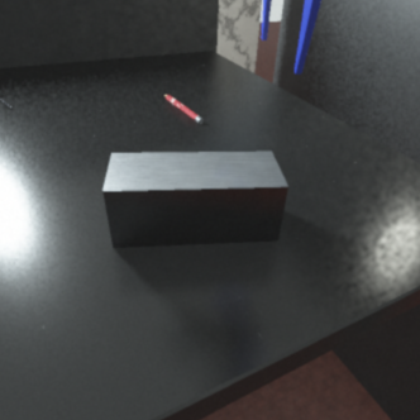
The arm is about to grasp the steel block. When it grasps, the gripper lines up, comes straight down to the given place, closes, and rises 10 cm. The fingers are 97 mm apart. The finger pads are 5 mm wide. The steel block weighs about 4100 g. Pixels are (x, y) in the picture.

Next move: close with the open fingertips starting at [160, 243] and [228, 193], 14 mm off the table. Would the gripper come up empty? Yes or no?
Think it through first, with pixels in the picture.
Way in: a finger hits the steel block at [234, 152].
Answer: Yes
